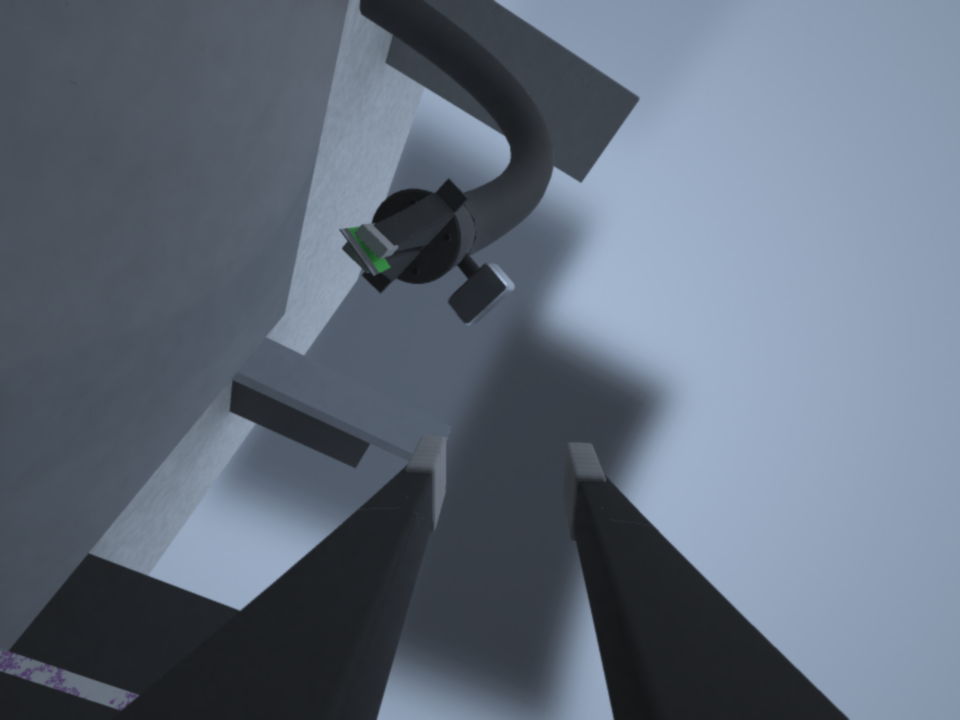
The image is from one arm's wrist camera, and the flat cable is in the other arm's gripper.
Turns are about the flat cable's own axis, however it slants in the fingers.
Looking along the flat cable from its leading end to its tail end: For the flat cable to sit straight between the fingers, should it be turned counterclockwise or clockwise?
counterclockwise

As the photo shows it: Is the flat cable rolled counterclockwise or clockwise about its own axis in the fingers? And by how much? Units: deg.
11° clockwise

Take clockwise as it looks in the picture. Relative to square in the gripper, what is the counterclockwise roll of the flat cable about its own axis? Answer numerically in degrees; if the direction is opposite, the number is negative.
-11

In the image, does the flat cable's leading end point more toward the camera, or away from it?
toward
